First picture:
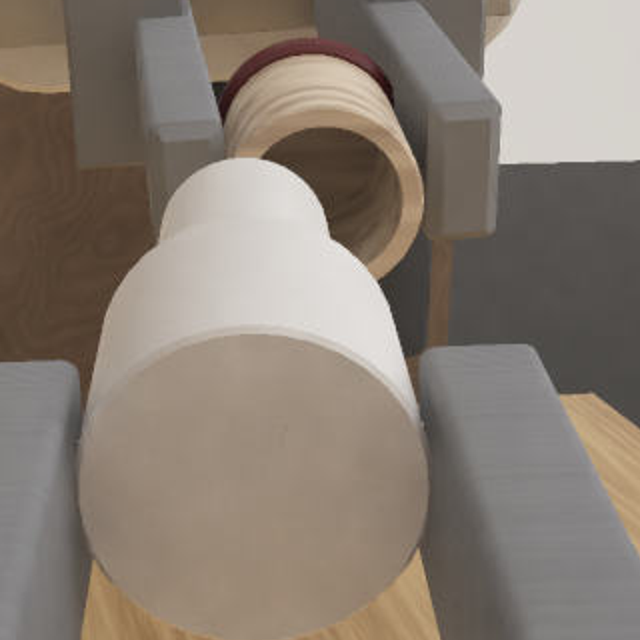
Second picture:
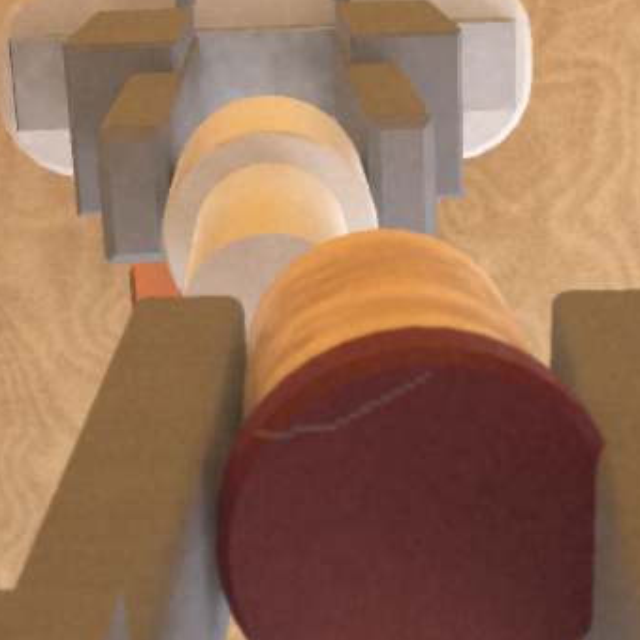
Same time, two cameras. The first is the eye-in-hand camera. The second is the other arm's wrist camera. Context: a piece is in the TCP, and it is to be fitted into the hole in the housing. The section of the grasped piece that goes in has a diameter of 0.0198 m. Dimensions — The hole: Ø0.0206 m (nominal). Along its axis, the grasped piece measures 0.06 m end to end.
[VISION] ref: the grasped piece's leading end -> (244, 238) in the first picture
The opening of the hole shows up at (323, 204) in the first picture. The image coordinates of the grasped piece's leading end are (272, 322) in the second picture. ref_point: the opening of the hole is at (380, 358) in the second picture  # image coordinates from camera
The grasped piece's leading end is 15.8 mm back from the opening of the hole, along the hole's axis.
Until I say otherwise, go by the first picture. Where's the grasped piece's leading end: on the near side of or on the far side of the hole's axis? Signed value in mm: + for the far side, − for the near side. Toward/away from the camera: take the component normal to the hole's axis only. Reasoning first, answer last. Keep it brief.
Tip at (244, 238), hole at (323, 204)
Gap along the axis ≈ 15.8 mm
Pushed straight in, it lands at (242, 197)
Its miss has a component of 17.0 px to the near side
Scale that way ≈ 7.39 px/mm
Offset = 17.0 / 7.39 = 2.3 mm
=> -2.3
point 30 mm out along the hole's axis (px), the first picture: (341, 290)
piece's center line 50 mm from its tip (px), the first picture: (251, 436)
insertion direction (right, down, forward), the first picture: [0.00, -0.35, 0.94]
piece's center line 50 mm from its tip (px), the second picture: (270, 204)
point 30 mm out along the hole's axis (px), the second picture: (359, 265)
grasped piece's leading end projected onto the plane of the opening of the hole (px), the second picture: (273, 378)
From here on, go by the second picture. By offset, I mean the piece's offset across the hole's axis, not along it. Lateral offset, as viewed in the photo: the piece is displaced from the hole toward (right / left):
Left
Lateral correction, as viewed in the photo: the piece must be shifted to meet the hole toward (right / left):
Right
